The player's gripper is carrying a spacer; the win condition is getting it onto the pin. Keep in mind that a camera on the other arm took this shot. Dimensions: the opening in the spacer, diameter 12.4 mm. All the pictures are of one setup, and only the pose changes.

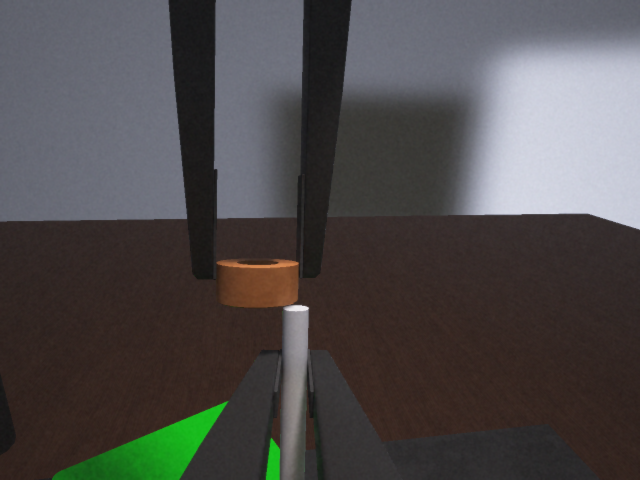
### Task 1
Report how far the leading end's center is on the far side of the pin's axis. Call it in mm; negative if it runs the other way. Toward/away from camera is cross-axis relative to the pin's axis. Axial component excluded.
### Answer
7.8

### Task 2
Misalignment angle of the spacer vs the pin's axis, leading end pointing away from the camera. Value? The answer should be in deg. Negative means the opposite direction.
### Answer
0
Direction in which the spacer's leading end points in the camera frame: [-0.03, 1.00, 0.06]

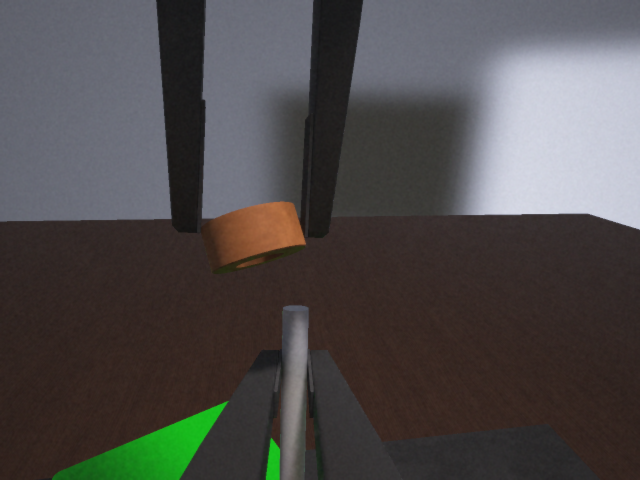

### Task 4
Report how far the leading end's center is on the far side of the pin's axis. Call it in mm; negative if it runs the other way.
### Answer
-11.2

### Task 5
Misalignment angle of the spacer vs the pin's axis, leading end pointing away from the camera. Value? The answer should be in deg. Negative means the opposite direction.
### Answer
-12
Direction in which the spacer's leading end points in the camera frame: [0.29, 0.95, -0.10]

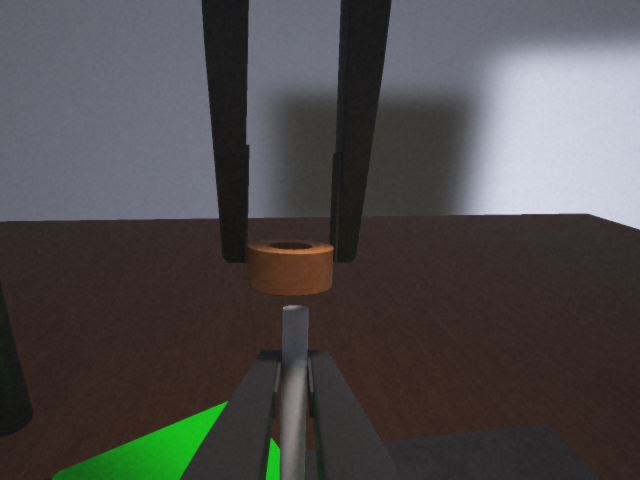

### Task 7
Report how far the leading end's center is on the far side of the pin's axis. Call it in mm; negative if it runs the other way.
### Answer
1.0

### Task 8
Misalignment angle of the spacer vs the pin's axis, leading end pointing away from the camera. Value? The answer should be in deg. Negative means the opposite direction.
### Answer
5
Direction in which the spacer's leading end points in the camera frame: [-0.04, 0.99, 0.15]

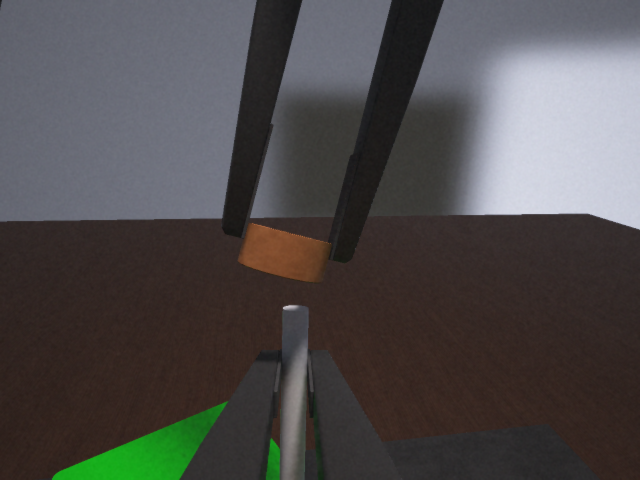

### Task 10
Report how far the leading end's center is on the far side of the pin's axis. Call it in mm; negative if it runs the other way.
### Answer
-0.9

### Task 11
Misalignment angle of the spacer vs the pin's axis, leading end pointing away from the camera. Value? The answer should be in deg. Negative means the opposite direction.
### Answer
-2
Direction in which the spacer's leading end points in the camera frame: [-0.25, 0.97, 0.01]

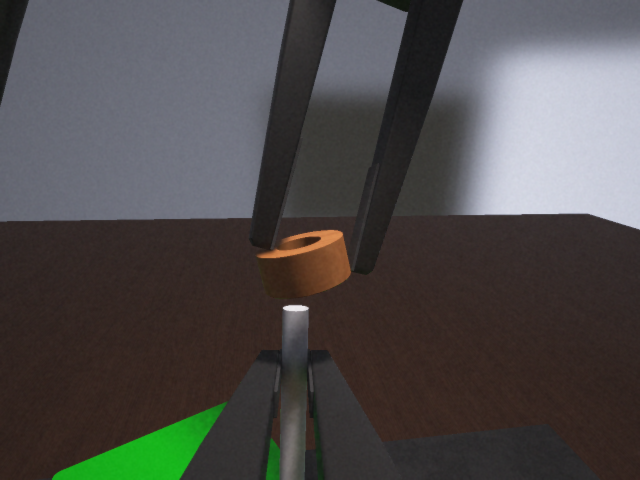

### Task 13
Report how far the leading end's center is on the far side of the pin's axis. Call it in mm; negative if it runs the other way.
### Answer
-2.5

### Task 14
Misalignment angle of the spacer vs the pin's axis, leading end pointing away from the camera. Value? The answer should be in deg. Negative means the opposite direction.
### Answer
9
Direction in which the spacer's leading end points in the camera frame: [0.22, 0.95, 0.22]

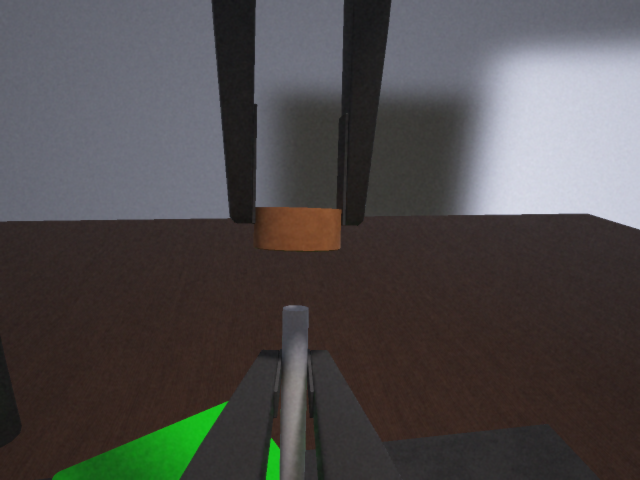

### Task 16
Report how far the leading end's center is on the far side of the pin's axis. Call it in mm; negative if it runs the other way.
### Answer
0.0

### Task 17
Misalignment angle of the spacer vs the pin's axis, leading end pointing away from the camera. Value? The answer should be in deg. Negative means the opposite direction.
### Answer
0
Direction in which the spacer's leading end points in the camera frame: [-0.03, 1.00, 0.06]

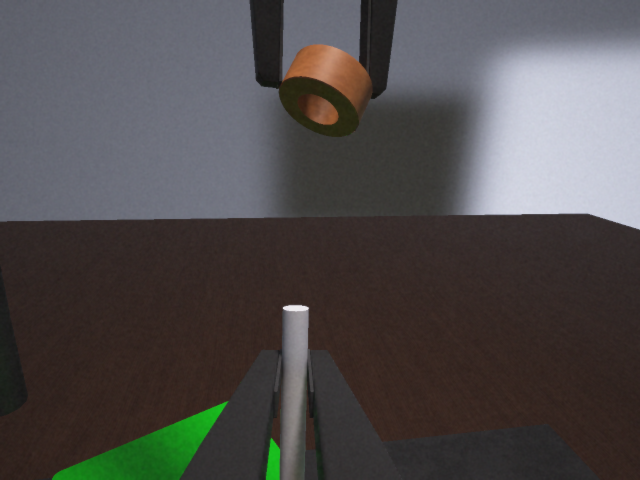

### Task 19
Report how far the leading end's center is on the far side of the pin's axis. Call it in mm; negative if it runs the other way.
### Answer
1.6

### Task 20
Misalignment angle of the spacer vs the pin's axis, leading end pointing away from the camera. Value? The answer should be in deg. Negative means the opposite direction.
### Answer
-19
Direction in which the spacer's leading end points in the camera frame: [-0.38, 0.88, -0.27]

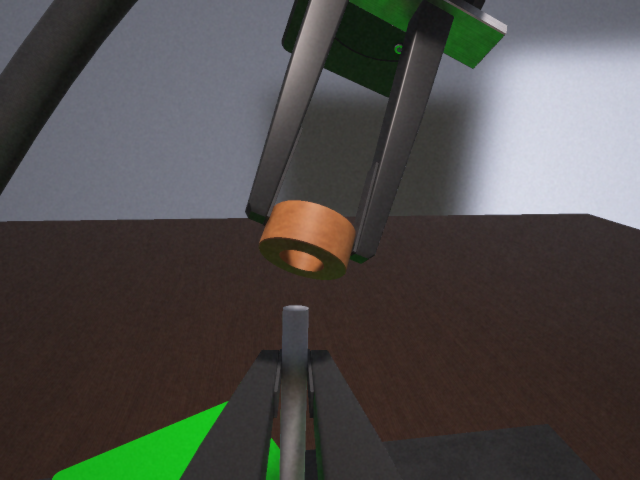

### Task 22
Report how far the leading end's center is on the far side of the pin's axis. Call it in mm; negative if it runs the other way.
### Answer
-6.5

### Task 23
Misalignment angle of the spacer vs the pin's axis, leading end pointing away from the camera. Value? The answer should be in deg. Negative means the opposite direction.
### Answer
-28
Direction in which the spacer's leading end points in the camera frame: [-0.26, 0.87, -0.42]
